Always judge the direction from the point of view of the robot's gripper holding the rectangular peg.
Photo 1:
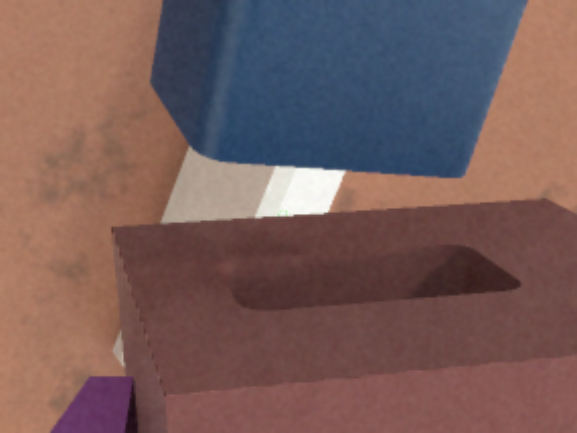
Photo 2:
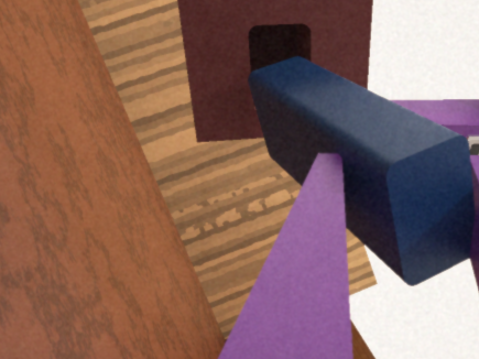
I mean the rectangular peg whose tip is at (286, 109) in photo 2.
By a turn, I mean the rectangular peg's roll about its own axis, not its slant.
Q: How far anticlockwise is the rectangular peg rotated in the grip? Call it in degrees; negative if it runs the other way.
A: 14

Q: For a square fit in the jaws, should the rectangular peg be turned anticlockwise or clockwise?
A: clockwise

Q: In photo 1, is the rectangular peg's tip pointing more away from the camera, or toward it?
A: away
